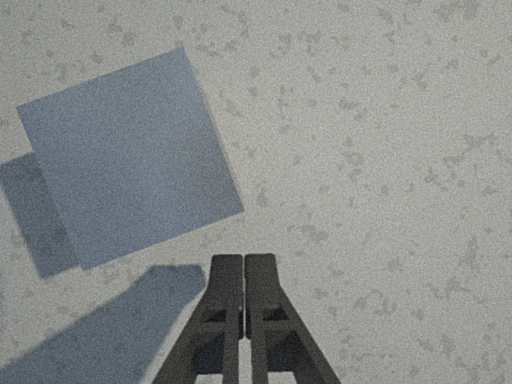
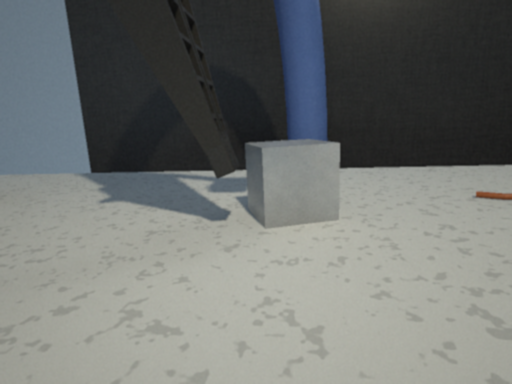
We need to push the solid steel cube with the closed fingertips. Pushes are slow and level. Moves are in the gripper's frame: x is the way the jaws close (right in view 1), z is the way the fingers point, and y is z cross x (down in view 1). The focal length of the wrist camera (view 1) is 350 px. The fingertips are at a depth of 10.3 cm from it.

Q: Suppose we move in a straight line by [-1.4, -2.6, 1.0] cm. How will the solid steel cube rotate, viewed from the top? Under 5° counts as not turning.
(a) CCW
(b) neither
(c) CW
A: a

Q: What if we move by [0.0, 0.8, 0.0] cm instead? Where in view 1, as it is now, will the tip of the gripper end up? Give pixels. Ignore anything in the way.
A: [244, 290]

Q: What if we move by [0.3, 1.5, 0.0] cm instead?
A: [255, 307]

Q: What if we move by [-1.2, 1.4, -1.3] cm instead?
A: [201, 339]

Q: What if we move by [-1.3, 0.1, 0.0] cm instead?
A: [198, 272]
